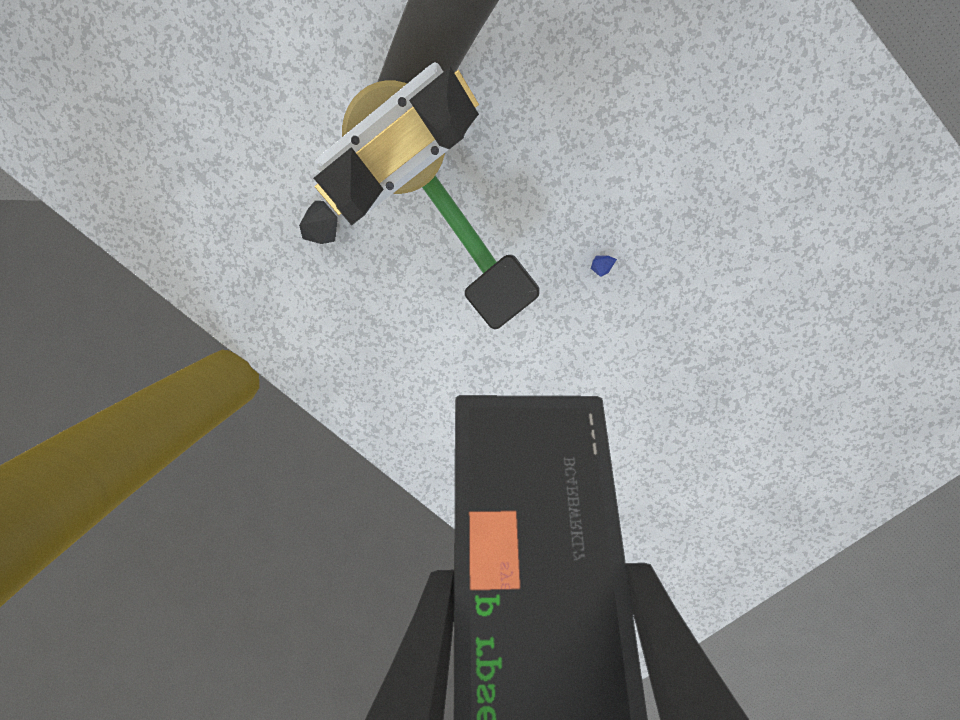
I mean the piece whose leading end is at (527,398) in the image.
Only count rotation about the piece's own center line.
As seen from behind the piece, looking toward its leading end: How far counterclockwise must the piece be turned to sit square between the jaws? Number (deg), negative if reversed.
10

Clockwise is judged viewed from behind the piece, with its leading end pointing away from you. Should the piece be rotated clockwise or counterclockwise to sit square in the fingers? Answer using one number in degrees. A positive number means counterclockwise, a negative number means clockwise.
10

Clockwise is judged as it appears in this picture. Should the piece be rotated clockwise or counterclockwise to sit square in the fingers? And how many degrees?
counterclockwise, 10°
